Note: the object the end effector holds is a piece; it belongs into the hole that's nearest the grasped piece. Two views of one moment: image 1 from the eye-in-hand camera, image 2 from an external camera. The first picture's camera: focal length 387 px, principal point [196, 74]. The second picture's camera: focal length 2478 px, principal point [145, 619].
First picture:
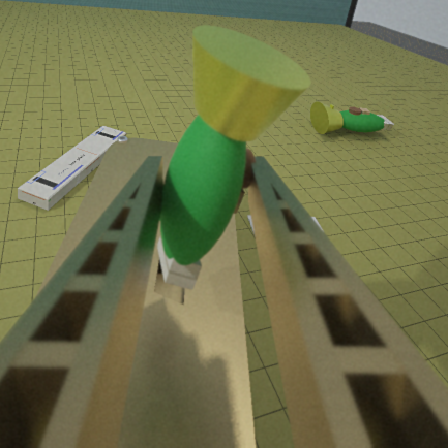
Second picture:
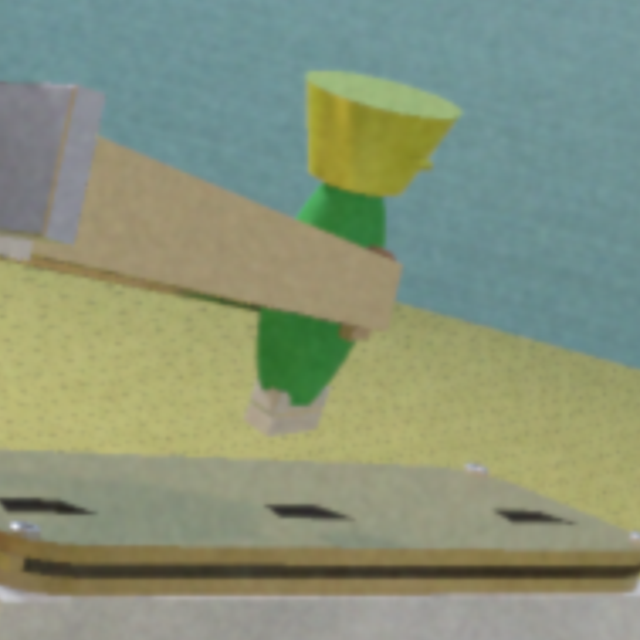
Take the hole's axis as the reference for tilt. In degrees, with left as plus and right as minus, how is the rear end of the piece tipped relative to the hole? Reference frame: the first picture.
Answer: -8°
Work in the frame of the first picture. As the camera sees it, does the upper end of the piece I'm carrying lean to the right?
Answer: Yes
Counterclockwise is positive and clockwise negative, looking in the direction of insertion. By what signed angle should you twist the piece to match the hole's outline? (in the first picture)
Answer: -17°
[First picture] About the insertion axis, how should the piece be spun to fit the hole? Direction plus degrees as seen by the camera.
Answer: CW 17°
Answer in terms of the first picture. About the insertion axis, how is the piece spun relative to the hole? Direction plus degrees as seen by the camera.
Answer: CCW 17°
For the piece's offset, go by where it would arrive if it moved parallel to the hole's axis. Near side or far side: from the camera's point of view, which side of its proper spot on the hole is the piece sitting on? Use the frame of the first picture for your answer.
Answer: Near side
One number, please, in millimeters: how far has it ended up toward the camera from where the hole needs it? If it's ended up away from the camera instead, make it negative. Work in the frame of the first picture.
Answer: +11.7 mm
